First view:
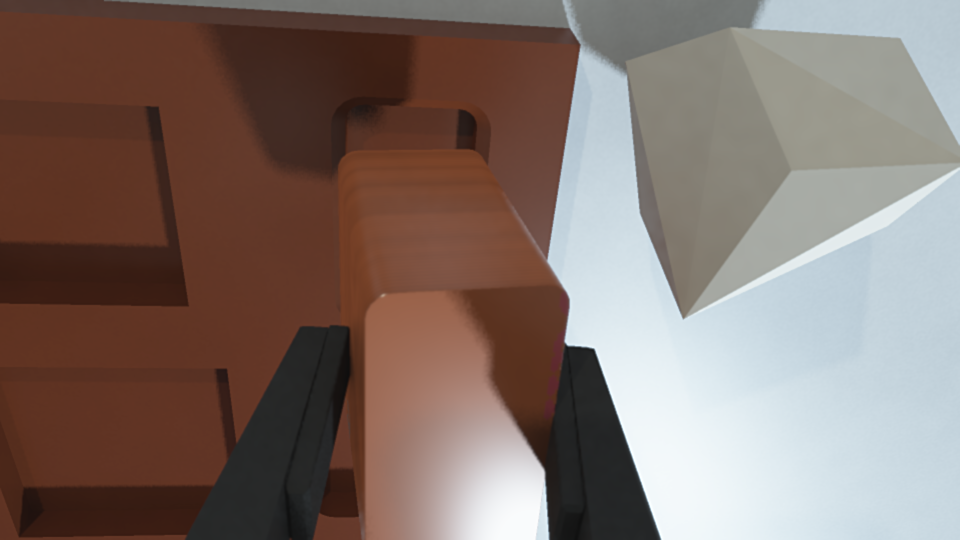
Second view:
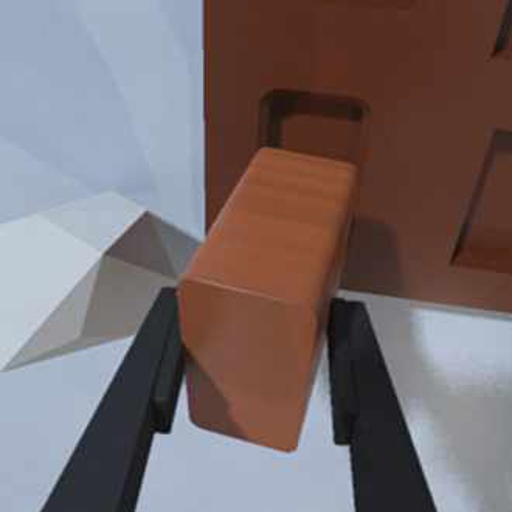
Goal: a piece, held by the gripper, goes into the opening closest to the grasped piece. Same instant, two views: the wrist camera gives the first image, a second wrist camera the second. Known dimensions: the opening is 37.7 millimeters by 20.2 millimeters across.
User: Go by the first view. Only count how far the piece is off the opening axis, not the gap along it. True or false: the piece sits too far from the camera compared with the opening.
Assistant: False
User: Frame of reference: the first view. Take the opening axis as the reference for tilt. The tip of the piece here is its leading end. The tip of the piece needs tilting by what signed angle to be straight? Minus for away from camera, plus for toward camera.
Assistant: +4°
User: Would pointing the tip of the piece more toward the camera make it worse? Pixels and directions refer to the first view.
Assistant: No
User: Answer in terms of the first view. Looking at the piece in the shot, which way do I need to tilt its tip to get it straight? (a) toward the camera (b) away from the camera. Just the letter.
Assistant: a
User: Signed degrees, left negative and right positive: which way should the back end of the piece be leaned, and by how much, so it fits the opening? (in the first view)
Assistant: -8°
